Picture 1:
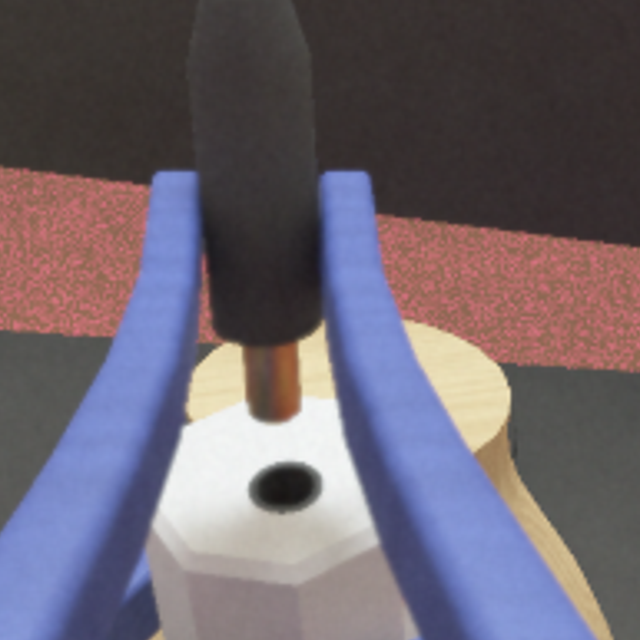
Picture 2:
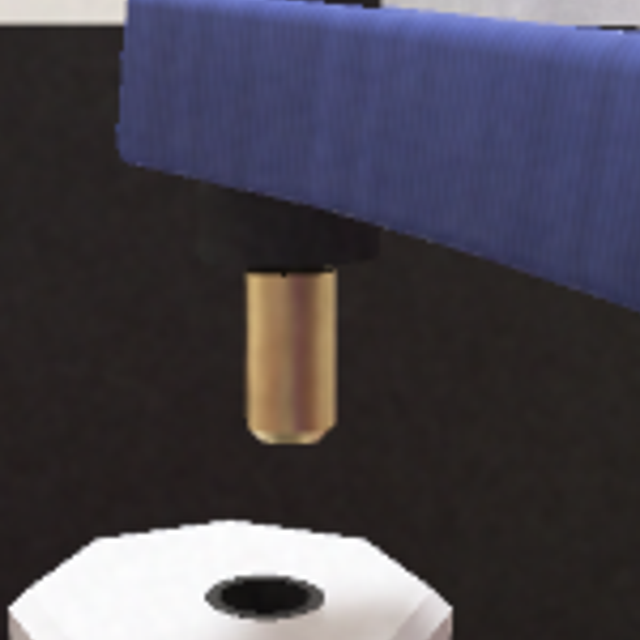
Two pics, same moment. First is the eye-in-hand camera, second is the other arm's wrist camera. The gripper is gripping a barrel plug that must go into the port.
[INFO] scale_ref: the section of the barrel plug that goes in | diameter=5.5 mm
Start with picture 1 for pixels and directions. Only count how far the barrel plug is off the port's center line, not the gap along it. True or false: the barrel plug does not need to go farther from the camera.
False
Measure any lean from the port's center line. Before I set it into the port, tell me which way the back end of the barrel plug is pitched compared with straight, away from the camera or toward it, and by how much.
Away from the camera by 5°
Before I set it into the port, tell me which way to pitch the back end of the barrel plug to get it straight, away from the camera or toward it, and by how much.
Toward the camera by 5°
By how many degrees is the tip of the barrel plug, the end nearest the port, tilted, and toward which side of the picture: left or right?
3° to the left
